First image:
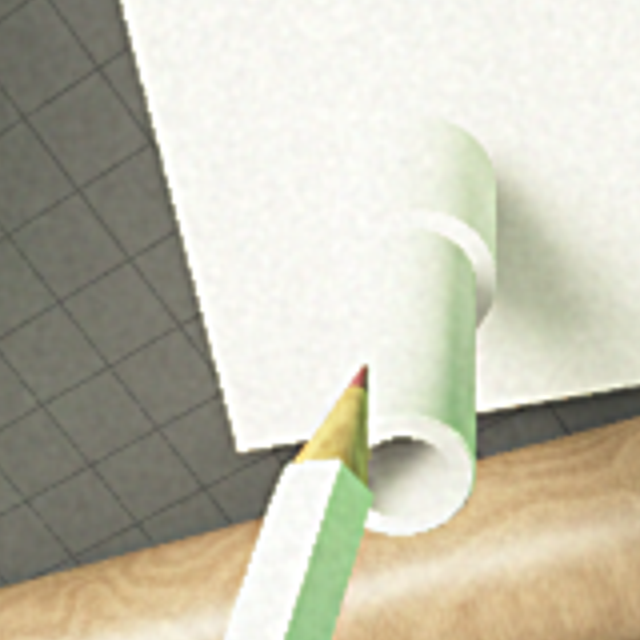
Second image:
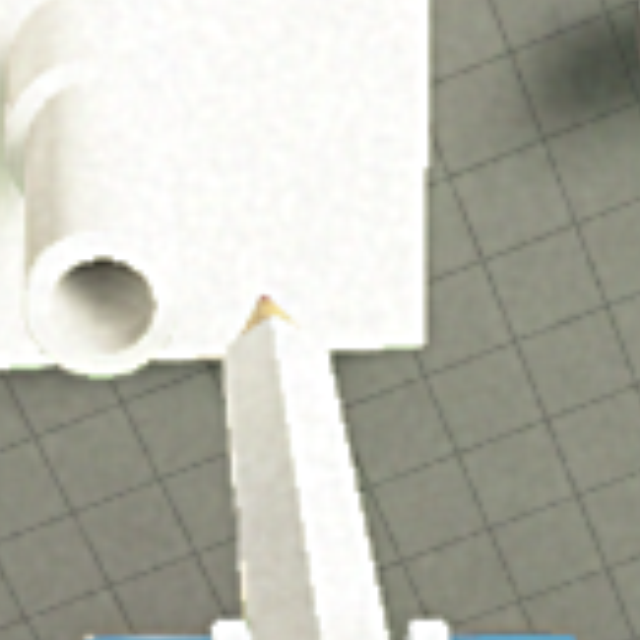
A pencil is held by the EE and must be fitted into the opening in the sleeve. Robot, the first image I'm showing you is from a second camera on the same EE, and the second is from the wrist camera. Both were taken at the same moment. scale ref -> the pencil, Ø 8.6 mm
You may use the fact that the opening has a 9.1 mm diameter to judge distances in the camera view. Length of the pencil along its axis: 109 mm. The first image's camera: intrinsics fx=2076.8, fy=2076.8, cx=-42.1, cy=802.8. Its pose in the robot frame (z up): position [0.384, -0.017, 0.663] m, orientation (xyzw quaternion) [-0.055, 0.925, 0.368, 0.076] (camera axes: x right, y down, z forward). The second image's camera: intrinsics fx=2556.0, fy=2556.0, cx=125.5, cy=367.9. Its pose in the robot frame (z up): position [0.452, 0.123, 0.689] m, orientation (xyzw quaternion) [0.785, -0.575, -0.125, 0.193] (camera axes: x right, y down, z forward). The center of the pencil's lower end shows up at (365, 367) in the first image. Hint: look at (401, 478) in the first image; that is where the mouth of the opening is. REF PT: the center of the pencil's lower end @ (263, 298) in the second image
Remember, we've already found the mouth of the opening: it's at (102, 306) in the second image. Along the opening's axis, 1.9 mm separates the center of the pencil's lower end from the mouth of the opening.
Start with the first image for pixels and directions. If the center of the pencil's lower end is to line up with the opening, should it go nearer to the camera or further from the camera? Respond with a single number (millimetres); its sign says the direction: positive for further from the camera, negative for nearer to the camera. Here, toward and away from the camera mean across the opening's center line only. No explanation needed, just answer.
+12.7
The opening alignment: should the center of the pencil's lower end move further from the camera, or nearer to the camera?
Further
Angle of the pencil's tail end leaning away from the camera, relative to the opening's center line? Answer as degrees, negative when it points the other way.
+4
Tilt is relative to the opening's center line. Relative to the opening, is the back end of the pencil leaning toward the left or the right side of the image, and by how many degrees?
Toward the left side, 8 degrees
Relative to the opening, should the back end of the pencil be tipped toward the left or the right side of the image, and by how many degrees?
Toward the right side, 8 degrees
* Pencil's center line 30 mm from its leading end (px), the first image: (296, 582)
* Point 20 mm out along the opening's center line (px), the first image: (395, 608)
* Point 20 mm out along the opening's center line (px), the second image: (106, 419)
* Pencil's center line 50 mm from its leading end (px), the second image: (296, 523)
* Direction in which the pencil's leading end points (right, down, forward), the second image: [0.01, -0.31, 0.95]
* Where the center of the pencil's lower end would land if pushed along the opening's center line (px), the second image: (261, 288)
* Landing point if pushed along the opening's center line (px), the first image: (366, 356)
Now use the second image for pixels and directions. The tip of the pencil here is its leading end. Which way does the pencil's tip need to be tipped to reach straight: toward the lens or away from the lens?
Toward the lens, by 9°.
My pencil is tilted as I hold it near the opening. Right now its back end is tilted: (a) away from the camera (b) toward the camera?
b
